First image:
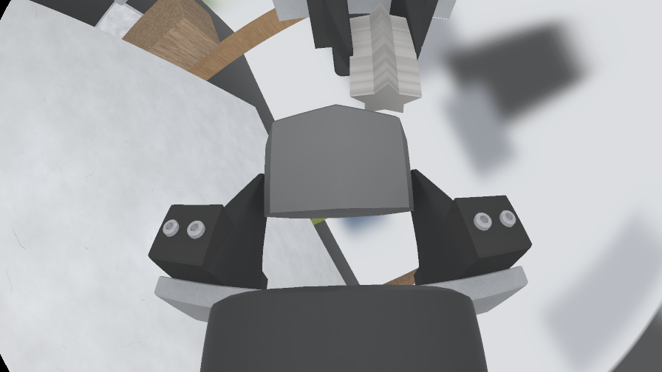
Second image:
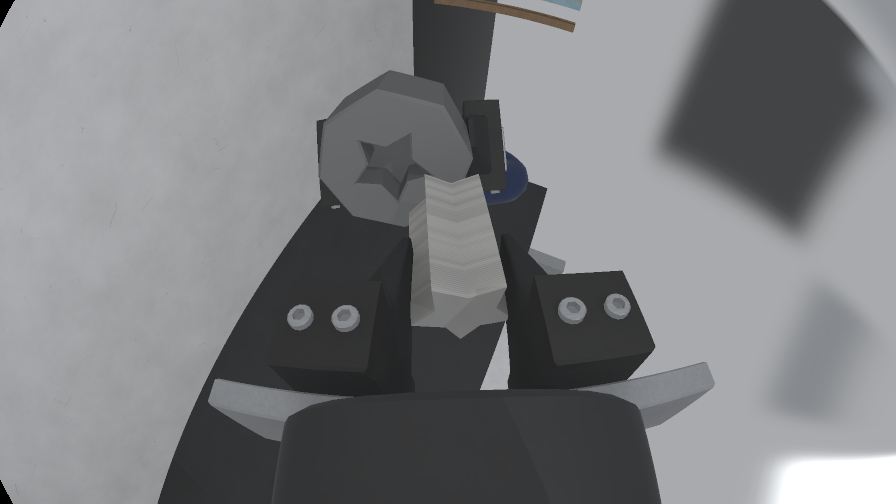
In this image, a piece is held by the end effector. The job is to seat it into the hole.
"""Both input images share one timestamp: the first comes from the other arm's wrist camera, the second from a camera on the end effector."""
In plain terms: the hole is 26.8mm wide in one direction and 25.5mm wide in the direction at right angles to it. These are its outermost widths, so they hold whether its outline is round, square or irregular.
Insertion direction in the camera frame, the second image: [-0.04, -0.71, 0.70]
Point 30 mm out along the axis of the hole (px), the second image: [376, 225]
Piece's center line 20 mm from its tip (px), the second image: [456, 249]
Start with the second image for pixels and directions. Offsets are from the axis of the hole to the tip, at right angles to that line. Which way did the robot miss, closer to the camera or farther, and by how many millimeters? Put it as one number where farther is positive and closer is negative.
+3.3 mm
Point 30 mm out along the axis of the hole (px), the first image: [332, 75]
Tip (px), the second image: [449, 201]
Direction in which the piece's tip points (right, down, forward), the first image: [-0.02, 1.00, -0.08]
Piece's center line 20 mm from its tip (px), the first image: [382, 58]
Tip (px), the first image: [385, 101]
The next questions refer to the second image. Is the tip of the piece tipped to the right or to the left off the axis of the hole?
Left
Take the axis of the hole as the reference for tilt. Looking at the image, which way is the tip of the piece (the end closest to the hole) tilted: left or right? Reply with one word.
left
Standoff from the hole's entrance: 11.6 mm
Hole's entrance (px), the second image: [390, 169]
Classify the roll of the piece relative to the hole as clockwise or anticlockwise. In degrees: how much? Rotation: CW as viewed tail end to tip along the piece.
8° clockwise
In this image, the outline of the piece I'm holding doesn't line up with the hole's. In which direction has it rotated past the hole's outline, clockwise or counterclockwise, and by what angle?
Clockwise, 8°.
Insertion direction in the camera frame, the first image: [0.04, 0.98, -0.17]
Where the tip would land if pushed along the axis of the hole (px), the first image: [389, 129]
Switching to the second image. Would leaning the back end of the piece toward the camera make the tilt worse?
No
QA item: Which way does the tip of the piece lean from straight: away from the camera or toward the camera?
The tip leans 4° toward the camera.
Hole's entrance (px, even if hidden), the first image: [335, 138]
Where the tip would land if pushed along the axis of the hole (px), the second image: [448, 182]
